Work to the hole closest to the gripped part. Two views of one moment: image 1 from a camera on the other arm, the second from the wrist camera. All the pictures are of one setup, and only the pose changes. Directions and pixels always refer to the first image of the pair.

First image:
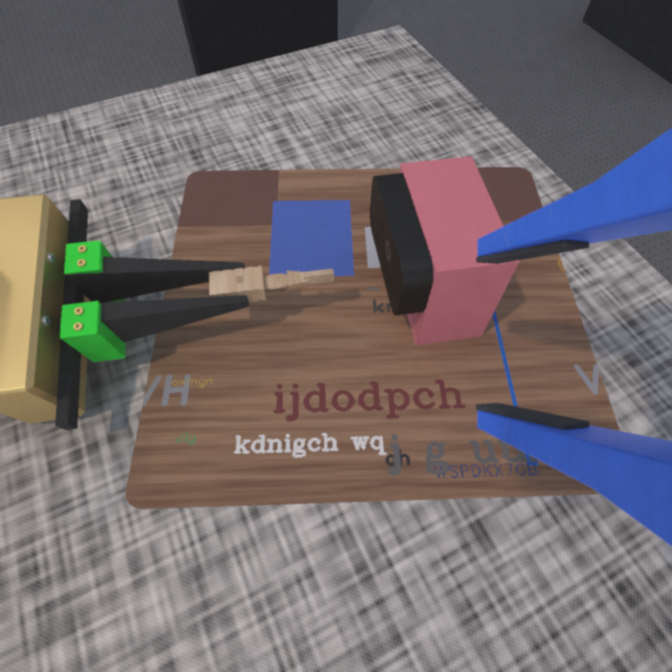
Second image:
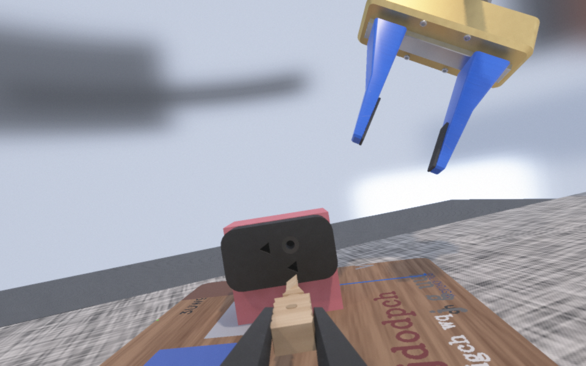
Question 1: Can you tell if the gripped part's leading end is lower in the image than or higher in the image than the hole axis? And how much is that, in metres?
0.0000 m
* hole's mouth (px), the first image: (385, 268)
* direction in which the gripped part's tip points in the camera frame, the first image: [0.99, -0.13, 0.10]

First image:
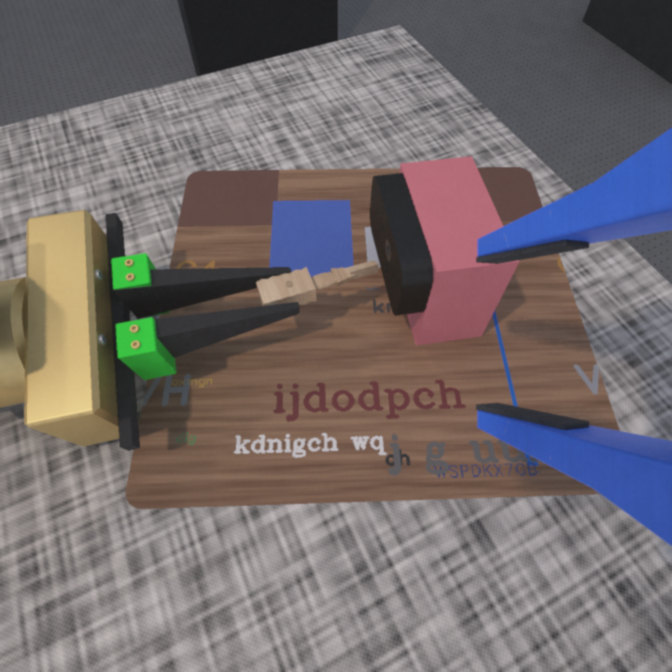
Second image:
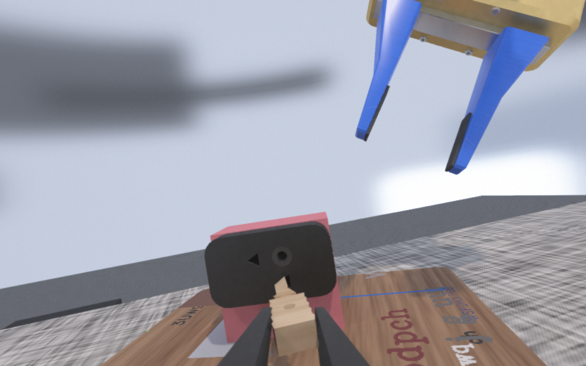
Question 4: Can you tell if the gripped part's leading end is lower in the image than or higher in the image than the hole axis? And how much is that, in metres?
higher, 0.0020 m
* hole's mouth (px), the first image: (385, 268)
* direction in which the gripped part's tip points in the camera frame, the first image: [0.94, -0.29, 0.20]

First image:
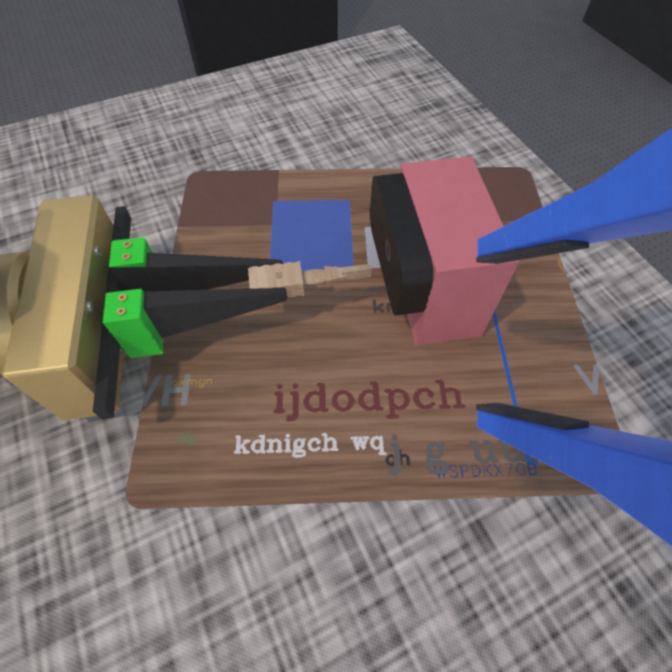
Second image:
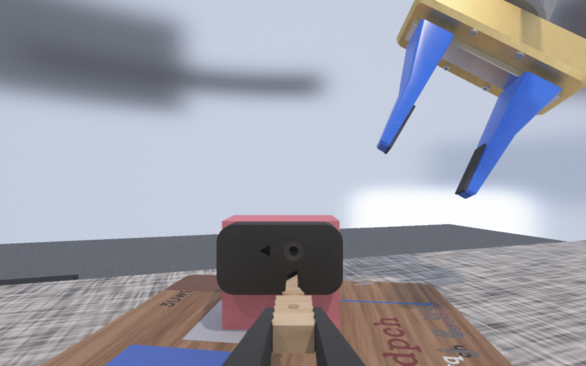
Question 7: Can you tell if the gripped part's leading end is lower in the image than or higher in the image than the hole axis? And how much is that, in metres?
0.0000 m
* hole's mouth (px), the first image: (385, 268)
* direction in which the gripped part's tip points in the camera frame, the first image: [0.99, -0.13, 0.10]
